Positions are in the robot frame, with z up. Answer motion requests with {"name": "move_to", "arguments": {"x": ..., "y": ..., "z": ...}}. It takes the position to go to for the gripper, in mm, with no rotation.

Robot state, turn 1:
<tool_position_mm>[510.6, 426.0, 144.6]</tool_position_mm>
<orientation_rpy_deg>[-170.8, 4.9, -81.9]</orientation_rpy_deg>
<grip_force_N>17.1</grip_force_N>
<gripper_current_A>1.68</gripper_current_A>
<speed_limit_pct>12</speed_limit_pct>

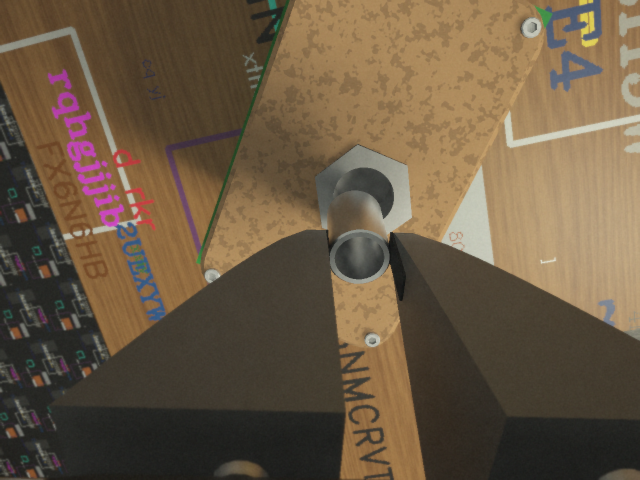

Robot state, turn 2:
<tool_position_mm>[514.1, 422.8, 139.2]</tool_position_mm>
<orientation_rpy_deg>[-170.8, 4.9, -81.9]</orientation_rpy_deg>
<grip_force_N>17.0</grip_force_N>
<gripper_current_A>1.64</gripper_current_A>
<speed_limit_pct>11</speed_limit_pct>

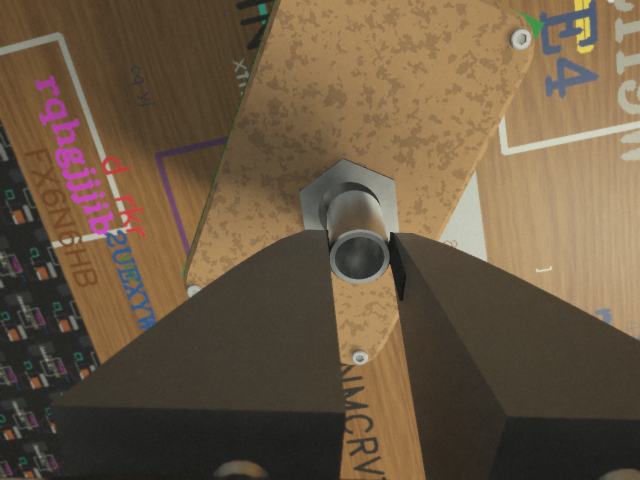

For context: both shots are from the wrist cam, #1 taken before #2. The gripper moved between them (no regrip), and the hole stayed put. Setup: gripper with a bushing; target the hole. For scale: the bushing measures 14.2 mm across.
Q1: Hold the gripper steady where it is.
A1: {"name": "move_to", "arguments": {"x": 514.1, "y": 422.8, "z": 139.2}}

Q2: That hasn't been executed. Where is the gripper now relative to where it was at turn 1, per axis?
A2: [3.5, -3.2, -5.4]
